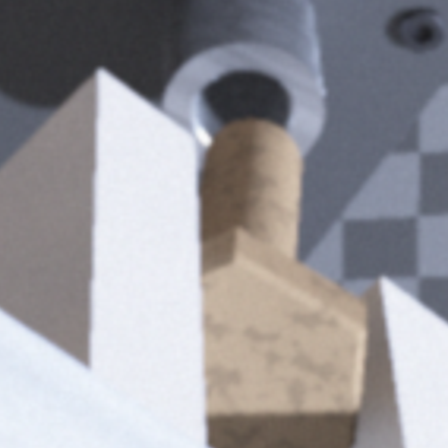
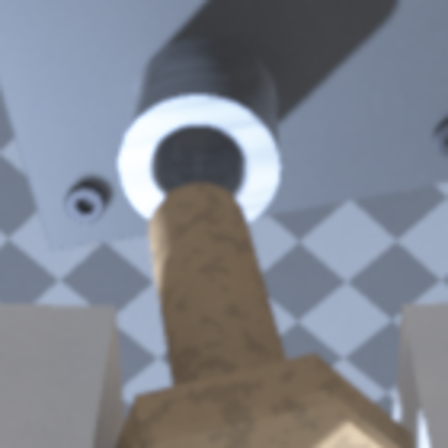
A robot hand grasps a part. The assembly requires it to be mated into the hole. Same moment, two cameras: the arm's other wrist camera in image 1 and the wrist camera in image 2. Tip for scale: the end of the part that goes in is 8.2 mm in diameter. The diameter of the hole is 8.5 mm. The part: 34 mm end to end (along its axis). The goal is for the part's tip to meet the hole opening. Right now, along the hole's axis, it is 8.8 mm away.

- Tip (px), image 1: (252, 163)
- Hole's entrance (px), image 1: (243, 112)
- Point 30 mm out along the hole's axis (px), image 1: (256, 330)
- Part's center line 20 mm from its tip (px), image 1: (238, 284)
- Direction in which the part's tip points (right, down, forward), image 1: [0.07, -0.48, 0.88]
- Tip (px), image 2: (197, 226)
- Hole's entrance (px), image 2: (199, 168)
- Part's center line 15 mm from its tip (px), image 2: (221, 335)
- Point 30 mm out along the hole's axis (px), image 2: (182, 373)
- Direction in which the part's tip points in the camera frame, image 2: [-0.18, -0.37, 0.91]
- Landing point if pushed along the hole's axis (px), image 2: (201, 176)
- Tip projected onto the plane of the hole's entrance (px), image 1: (248, 105)
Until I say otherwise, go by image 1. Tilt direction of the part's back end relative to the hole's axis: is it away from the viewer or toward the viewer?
Toward
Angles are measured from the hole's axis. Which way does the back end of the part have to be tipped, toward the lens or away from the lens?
Away from the lens
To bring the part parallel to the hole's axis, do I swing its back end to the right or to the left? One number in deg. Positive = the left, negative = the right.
-4.5
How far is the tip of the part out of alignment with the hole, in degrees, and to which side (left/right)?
4.5 degrees, right
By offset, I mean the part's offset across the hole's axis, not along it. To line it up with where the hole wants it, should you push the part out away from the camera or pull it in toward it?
Push out
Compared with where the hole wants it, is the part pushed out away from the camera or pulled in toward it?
Pulled in
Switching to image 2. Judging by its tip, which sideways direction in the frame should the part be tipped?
Right
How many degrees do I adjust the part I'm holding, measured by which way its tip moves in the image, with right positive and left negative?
9.0°
